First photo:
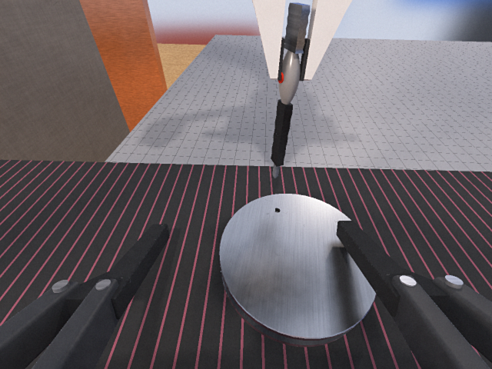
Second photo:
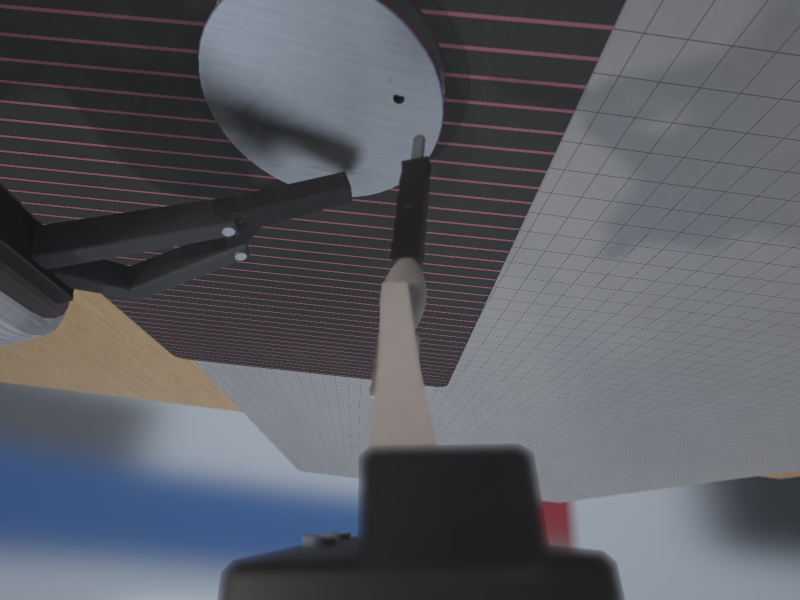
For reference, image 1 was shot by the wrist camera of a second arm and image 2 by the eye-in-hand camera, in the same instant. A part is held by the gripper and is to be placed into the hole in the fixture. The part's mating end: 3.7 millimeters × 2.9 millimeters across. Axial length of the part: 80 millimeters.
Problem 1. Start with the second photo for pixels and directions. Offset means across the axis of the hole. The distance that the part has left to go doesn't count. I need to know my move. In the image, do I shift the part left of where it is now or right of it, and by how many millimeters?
Left of it, 8.0 mm

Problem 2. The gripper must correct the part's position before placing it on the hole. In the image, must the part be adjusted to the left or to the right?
To the left

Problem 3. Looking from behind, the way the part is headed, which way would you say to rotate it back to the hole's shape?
Clockwise.

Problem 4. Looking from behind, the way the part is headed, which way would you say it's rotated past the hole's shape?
Counterclockwise.

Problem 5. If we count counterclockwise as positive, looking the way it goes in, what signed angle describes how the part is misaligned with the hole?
30°

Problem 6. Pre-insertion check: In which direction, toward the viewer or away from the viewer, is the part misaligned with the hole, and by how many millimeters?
Toward the viewer, 3.3 mm

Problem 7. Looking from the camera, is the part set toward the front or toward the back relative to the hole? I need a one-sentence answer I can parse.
It is set toward the front.
